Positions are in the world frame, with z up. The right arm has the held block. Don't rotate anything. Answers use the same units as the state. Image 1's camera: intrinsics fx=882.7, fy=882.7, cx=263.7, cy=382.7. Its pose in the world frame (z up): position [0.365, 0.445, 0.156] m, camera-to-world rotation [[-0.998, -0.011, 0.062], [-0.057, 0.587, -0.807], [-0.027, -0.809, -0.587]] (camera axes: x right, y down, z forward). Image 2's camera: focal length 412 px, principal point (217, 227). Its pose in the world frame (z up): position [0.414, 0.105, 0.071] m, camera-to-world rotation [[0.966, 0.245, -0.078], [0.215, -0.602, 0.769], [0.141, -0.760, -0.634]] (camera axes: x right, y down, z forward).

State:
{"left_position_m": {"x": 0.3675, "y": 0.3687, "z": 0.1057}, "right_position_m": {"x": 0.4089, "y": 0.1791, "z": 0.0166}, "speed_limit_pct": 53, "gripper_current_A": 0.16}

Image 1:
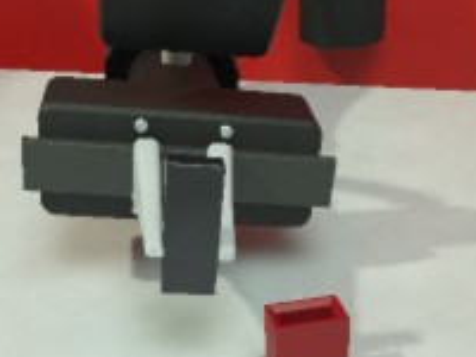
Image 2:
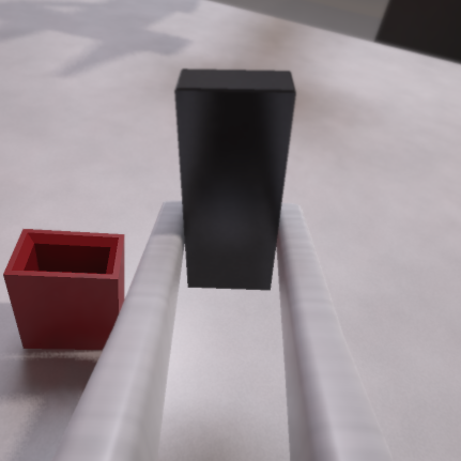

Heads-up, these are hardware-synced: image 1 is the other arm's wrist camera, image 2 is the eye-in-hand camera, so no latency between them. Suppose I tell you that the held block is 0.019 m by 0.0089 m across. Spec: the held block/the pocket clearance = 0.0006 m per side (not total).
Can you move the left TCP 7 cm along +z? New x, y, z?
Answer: {"x": 0.3675, "y": 0.3687, "z": 0.1757}
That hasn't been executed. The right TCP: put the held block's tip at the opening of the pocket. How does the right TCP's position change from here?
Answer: {"x": -0.0422, "y": 0.0012, "z": -0.0082}
